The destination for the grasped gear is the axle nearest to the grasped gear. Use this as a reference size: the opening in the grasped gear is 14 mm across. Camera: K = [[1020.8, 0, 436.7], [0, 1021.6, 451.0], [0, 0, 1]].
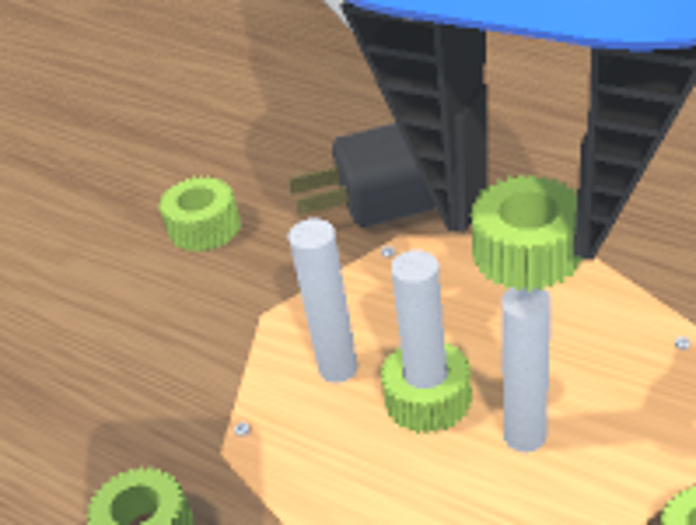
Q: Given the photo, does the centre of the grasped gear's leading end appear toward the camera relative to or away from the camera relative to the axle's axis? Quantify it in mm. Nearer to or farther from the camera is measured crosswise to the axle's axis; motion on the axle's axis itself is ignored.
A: toward, 0.1 mm
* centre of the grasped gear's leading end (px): [528, 253]
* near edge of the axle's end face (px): [526, 318]
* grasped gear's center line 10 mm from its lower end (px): [528, 221]
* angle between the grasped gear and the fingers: 4°
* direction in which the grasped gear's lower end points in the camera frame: [0.06, 0.62, 0.78]
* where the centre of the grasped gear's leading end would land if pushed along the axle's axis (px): [527, 301]
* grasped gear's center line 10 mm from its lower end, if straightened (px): [528, 221]
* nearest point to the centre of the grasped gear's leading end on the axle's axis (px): [526, 253]
